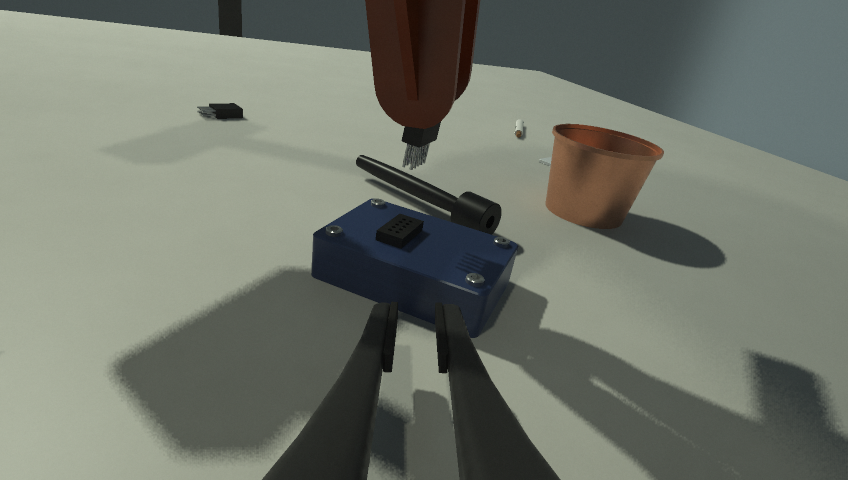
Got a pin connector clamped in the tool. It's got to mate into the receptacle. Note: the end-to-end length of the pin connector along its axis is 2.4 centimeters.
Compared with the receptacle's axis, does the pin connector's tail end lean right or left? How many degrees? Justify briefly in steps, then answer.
Tip at (413, 164)
10 mm back along its center line: (421, 133)
If it were straight, that would be at (418, 133)
The difference has a component of 2.8 px right
At about 3.3 px/mm, that's 2.8 / 3.3 = 0.8 mm
Its tail end leans asin(0.8 / 10) = 5° that way, so its tip points left
So: right, 5°

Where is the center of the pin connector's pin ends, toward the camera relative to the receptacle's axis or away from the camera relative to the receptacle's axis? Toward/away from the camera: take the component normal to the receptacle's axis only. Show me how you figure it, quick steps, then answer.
Tip at (413, 164), receptacle at (401, 225)
Gap along the axis ≈ 20.3 mm
Pushed straight in, it lands at (405, 223)
Its miss has a component of 3.1 px away from the camera
Scale that way ≈ 1.29 px/mm
Offset = 3.1 / 1.29 = 2.4 mm
So: away

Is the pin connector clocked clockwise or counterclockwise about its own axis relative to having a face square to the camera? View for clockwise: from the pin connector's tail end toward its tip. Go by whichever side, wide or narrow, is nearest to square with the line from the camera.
clockwise
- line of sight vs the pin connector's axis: 72°
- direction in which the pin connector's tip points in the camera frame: [-0.23, 0.86, 0.45]
